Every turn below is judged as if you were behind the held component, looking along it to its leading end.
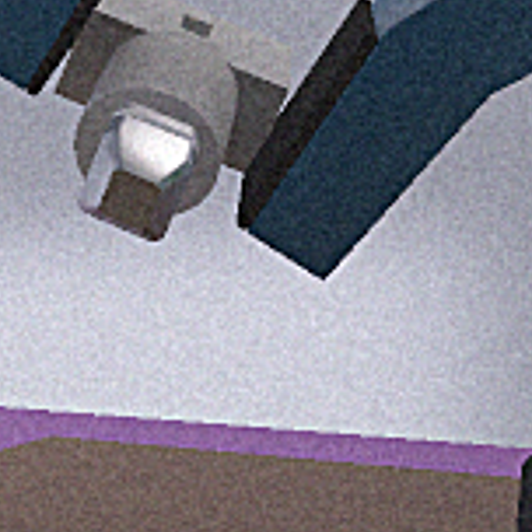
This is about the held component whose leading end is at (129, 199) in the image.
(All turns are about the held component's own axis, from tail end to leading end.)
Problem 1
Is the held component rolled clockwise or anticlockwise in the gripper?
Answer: clockwise
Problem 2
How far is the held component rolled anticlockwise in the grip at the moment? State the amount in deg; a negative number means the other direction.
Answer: -9.8
